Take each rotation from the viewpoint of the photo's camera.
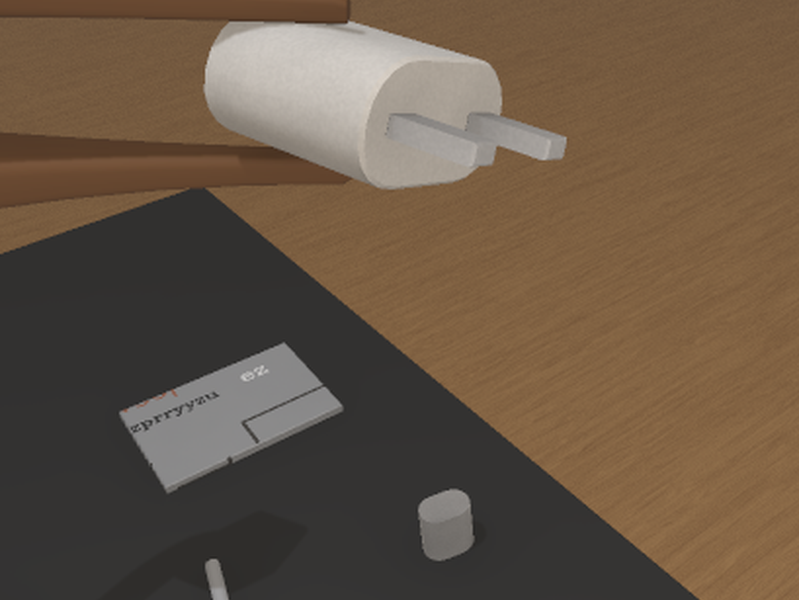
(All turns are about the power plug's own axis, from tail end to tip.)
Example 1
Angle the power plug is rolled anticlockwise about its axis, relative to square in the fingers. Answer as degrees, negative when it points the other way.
-18
